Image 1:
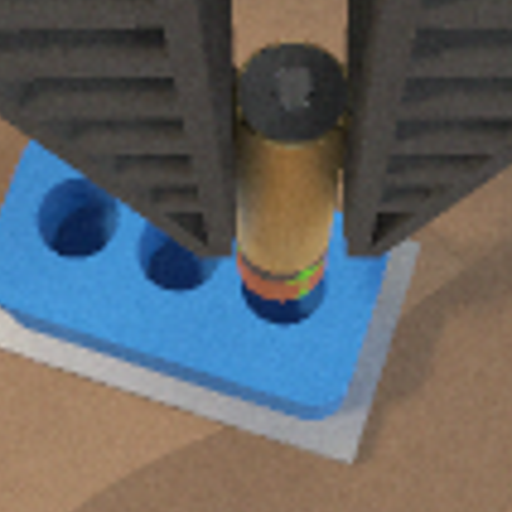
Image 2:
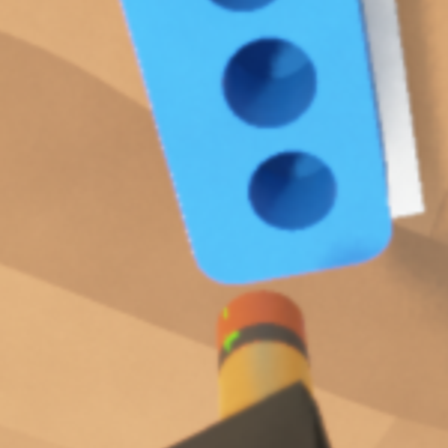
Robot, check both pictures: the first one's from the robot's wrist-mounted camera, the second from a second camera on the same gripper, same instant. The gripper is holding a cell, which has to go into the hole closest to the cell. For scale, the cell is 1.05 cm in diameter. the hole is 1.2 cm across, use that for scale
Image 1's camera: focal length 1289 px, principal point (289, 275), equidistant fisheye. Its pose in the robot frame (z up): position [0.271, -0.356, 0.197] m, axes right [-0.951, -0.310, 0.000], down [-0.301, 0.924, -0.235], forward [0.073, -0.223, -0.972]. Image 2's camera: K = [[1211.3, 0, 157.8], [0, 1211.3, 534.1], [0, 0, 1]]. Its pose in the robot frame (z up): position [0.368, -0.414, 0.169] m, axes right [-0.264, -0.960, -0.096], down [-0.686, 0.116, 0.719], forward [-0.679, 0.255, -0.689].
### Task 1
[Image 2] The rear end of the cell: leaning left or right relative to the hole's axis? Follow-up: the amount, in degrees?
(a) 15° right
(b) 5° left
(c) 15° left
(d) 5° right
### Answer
d

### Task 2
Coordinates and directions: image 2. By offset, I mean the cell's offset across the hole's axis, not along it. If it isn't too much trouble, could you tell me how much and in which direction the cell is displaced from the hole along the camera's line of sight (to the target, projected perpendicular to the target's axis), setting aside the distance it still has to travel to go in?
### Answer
1.8 mm away from the camera
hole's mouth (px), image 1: (283, 283)
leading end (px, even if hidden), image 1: (280, 259)
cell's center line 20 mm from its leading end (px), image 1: (285, 195)
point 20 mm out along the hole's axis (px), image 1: (282, 246)
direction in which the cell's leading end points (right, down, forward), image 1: [-0.03, 0.31, 0.95]
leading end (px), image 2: (260, 325)
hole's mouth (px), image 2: (292, 191)
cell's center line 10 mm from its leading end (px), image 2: (264, 377)
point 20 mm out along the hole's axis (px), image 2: (289, 277)
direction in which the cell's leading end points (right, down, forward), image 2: [0.01, -0.71, 0.71]
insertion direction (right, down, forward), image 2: [0.10, -0.72, 0.69]
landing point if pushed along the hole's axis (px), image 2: (268, 202)
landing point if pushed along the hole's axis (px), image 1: (282, 308)
